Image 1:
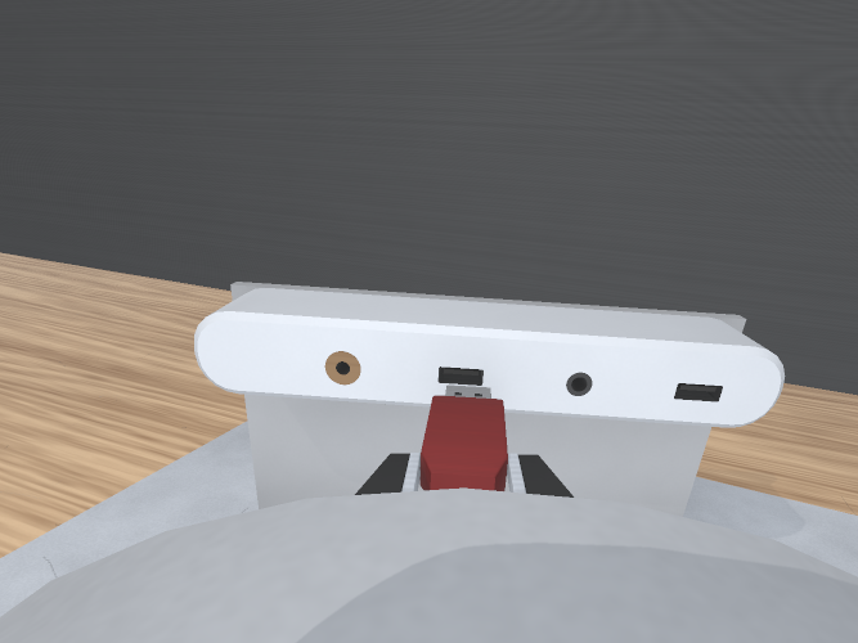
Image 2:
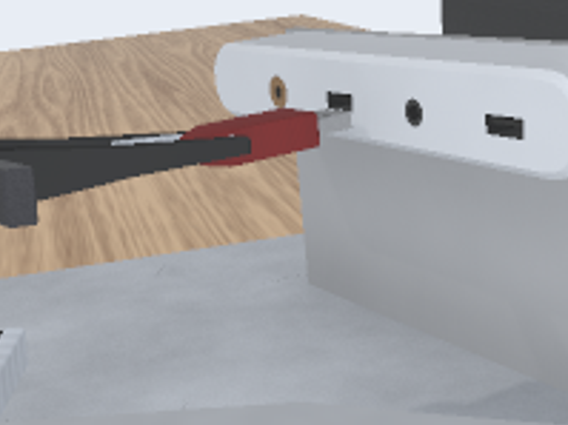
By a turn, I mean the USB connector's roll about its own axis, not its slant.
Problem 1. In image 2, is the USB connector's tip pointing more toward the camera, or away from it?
Away

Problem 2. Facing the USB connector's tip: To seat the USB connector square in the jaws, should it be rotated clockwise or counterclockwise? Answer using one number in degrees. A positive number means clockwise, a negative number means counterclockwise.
3

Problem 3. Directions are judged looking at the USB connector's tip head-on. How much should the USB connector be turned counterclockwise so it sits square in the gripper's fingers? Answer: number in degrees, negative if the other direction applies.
-3

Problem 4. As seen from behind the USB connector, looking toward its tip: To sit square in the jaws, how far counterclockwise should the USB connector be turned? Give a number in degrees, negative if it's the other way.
3
